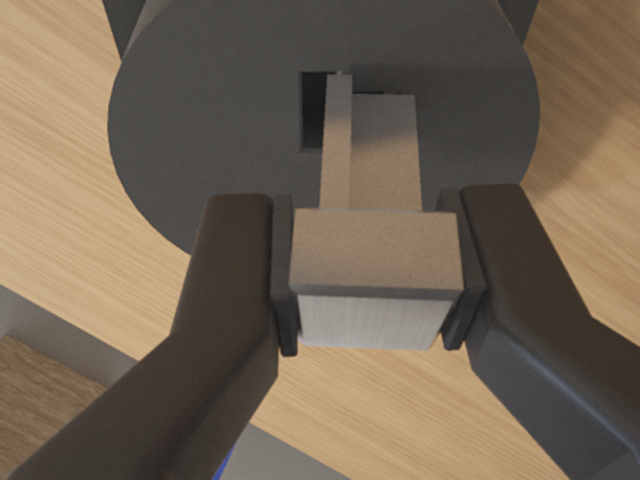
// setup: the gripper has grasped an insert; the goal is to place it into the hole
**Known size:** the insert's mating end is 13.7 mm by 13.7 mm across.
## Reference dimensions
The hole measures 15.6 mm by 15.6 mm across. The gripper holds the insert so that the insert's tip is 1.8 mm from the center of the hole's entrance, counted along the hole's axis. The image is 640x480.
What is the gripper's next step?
Swing the insert's tail end 6.3° to the right and 8.3° nearer to the camera, pivoting on its tip. Turn it 2.1° clockwise, as seen from its tail end. Shift the insert 4 mm to the left and 2 mm further from the camera. Then slide it straight in.
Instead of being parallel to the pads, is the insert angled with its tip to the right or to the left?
Right
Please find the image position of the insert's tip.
(369, 108)
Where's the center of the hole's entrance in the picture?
(348, 114)
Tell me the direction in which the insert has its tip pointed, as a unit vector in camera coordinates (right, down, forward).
[0.05, -0.86, 0.51]
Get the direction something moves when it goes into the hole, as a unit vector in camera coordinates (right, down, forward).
[-0.04, -0.77, 0.64]
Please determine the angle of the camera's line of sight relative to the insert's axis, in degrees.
44.9
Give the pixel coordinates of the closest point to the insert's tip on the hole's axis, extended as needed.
(349, 121)
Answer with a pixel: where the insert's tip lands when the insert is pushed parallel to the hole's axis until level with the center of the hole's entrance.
(368, 101)
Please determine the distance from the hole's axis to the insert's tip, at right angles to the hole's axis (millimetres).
4
